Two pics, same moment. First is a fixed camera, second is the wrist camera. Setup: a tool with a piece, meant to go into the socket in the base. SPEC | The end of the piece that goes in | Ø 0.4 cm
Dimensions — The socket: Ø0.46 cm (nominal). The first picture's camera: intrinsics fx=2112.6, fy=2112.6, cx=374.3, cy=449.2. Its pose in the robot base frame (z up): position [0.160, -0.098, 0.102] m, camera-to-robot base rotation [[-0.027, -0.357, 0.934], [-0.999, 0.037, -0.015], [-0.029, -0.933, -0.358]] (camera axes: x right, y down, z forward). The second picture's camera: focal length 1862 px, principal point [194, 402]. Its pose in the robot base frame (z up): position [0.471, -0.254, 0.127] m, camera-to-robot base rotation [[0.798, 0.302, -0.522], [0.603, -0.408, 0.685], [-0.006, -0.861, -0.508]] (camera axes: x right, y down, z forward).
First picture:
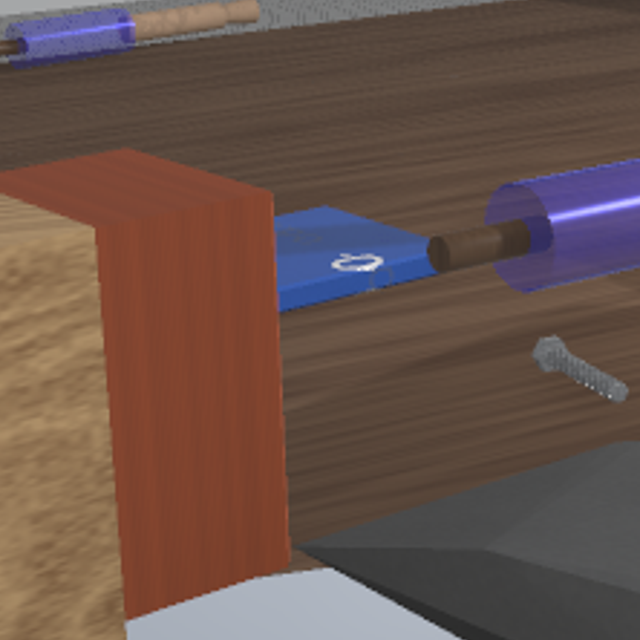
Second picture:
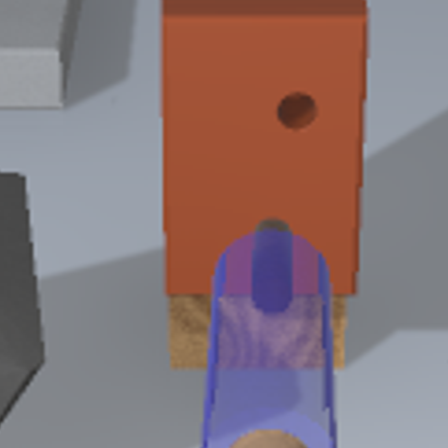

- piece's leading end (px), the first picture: [438, 254]
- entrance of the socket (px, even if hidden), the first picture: [186, 277]
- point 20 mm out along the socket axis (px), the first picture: [351, 239]
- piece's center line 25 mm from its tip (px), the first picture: [619, 216]
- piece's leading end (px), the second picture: [272, 234]
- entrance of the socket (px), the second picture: [297, 112]
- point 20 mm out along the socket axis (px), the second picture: [304, 180]
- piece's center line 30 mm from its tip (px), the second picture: [270, 380]
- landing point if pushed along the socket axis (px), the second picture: [266, 132]
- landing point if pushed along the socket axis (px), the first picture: [208, 311]
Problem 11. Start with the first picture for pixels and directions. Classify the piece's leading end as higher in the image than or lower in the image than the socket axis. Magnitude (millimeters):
lower, 3.6 mm
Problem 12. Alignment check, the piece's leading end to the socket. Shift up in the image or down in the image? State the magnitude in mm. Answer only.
up, 3.6 mm
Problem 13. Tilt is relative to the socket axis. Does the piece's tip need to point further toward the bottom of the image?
Yes
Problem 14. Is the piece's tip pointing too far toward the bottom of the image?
No
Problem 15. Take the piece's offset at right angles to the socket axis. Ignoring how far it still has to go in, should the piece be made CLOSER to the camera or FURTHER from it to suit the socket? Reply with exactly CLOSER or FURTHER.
FURTHER
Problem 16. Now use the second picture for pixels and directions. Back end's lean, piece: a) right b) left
b
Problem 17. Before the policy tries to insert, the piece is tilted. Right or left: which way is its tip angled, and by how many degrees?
Right, 1.9 degrees
